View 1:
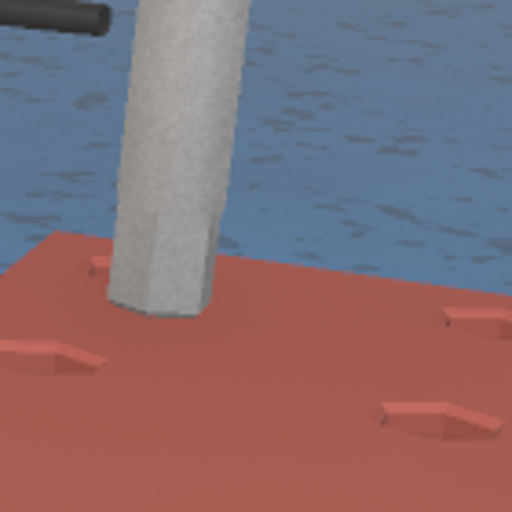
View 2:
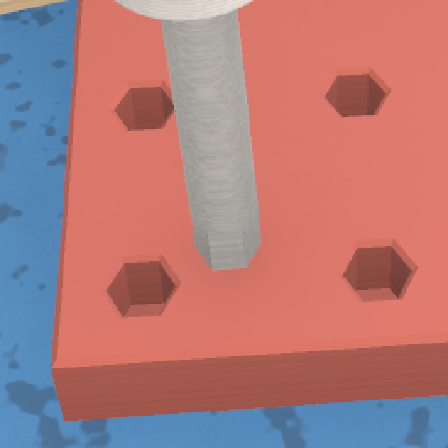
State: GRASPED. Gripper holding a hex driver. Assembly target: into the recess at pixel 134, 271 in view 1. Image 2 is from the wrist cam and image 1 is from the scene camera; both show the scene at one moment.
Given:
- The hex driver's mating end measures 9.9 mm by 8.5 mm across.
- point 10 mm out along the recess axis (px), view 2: (133, 244)
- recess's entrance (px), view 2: (140, 285)
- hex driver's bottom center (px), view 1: (158, 307)
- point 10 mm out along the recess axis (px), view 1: (143, 171)
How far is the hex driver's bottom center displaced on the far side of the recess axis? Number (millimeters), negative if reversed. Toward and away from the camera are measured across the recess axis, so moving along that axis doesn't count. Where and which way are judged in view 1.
-14
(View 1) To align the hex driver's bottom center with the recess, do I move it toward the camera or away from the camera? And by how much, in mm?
away, 14 mm
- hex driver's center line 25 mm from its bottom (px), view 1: (189, 43)
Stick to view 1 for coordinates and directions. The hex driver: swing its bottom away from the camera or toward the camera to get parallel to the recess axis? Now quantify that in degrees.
away, 1 deg
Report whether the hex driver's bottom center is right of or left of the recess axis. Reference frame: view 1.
right
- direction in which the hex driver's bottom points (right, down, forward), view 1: [-0.07, 0.98, 0.21]
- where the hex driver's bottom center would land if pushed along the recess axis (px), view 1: (157, 310)
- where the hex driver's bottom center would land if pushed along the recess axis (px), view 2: (229, 248)
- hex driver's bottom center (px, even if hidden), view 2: (229, 247)
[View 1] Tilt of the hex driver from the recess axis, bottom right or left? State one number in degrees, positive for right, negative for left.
-1
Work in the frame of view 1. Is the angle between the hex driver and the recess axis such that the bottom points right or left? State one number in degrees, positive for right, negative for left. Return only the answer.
-1
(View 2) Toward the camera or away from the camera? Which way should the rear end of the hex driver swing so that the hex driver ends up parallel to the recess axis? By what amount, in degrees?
toward, 1 deg
